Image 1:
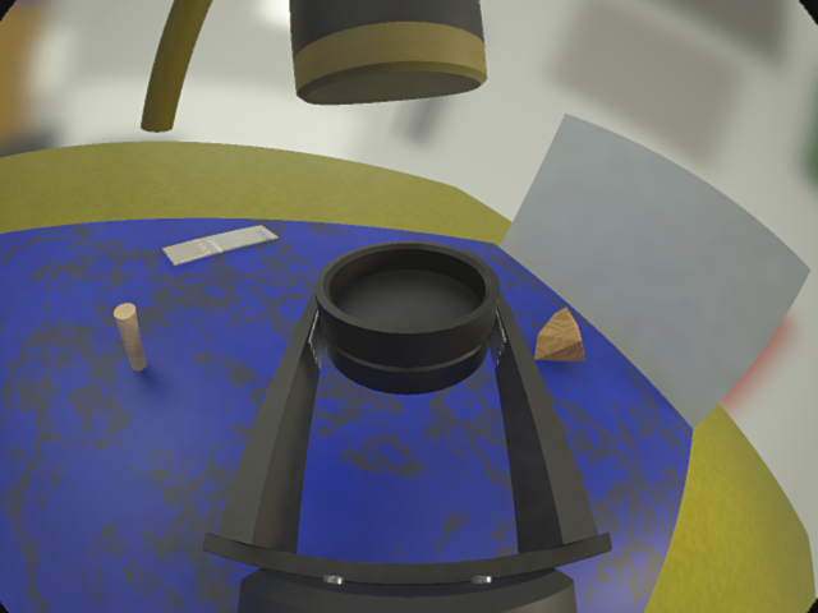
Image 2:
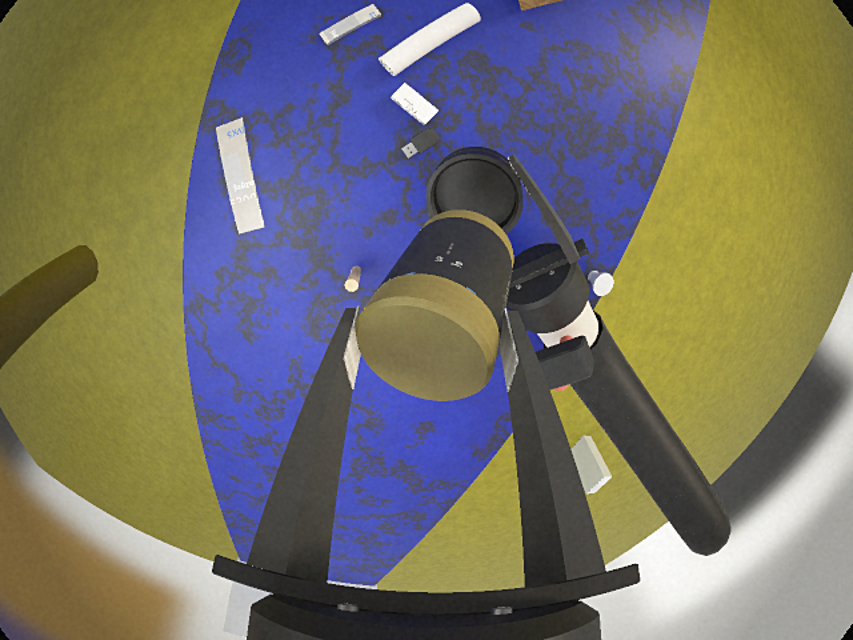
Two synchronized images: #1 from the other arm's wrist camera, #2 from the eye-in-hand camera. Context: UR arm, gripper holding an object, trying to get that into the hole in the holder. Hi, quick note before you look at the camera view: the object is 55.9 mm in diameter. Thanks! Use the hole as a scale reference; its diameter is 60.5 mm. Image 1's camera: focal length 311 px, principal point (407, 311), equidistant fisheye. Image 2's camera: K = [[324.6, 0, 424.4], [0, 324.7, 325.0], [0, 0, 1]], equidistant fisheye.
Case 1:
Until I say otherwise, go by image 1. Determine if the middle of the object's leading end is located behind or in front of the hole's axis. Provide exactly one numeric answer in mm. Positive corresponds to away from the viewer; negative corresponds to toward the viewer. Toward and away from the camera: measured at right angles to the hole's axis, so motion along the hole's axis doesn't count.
-5.6
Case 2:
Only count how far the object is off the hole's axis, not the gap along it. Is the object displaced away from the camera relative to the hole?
No
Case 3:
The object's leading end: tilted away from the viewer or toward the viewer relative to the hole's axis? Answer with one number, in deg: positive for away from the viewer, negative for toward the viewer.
-4
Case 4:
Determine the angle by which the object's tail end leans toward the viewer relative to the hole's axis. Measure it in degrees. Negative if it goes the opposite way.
-4
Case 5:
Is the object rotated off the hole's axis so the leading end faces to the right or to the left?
Right
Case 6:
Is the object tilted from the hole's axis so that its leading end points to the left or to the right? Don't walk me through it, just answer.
Right
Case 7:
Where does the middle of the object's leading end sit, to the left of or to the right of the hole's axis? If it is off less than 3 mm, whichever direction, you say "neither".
Left
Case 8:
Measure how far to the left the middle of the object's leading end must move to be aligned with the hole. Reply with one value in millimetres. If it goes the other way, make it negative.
-4.6
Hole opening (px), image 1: (407, 275)
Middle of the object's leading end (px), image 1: (392, 90)
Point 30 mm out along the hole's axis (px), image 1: (407, 198)
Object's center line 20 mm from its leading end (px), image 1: (386, 32)
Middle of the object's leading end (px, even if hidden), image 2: (464, 254)
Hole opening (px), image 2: (474, 200)
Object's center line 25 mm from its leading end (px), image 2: (454, 278)
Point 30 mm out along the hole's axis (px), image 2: (470, 217)
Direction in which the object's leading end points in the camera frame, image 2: [0.30, -0.65, 0.69]
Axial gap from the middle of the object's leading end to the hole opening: 66.5 mm
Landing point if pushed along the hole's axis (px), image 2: (473, 210)
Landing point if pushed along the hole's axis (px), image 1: (395, 282)
